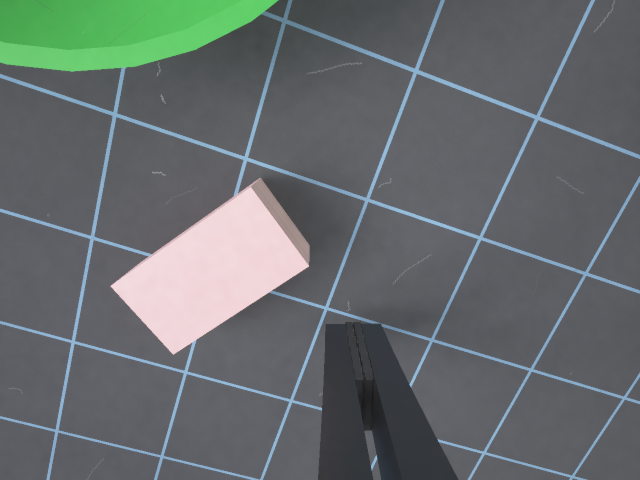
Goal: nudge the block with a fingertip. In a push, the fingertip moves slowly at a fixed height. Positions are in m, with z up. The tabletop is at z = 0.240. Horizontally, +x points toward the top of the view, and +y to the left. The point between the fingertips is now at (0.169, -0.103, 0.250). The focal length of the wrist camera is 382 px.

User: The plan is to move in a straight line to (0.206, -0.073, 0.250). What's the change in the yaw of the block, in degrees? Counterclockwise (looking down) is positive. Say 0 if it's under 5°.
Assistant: 47

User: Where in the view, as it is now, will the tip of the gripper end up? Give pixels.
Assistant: (251, 227)
